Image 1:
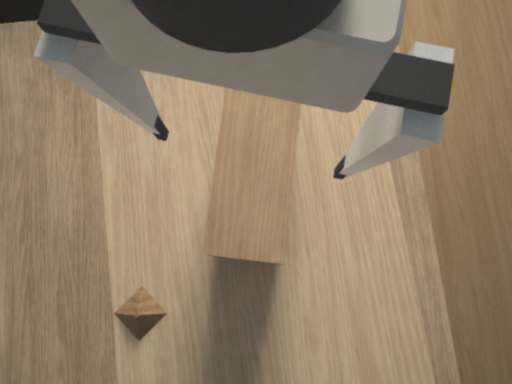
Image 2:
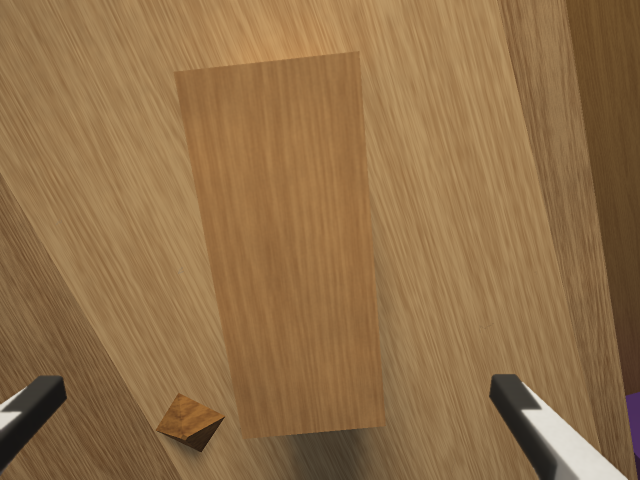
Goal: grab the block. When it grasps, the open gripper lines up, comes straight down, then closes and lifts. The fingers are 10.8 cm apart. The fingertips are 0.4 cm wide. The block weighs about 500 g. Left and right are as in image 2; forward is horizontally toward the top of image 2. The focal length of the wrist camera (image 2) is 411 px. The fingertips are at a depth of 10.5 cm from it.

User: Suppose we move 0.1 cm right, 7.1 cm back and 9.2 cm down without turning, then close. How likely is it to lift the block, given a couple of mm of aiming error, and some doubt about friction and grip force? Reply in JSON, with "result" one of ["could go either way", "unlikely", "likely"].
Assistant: {"result": "unlikely"}

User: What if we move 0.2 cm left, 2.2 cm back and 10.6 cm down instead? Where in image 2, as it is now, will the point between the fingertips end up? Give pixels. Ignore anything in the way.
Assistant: [295, 296]

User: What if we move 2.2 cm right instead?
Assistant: [363, 386]

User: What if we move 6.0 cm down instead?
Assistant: [292, 291]

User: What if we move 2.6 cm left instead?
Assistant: [174, 386]
